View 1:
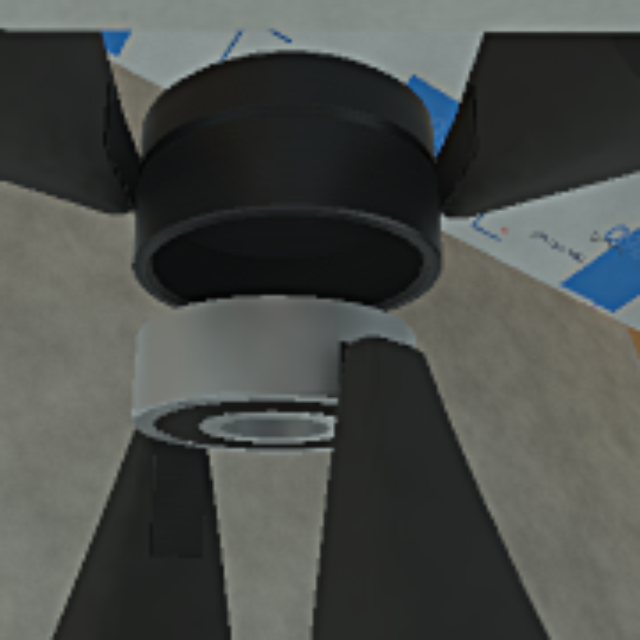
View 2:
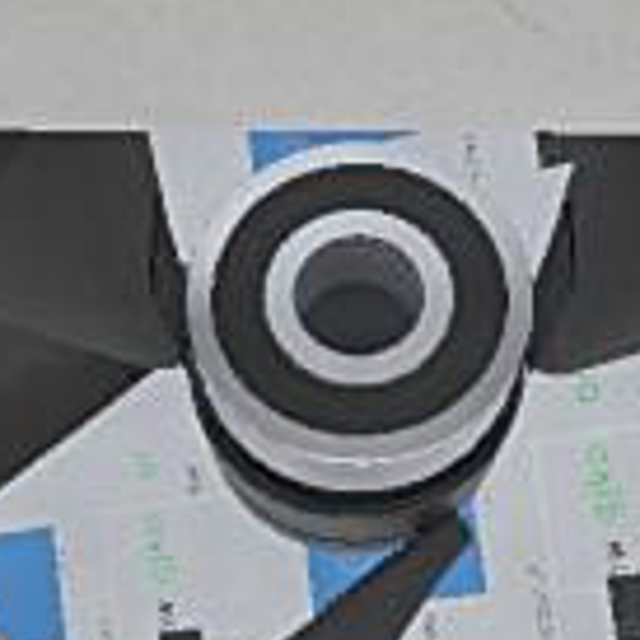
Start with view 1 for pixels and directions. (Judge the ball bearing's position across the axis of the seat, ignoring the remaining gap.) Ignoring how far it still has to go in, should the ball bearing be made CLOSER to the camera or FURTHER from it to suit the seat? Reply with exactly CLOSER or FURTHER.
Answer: FURTHER

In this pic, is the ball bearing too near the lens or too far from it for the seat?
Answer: Too near

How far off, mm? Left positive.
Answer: 2 mm
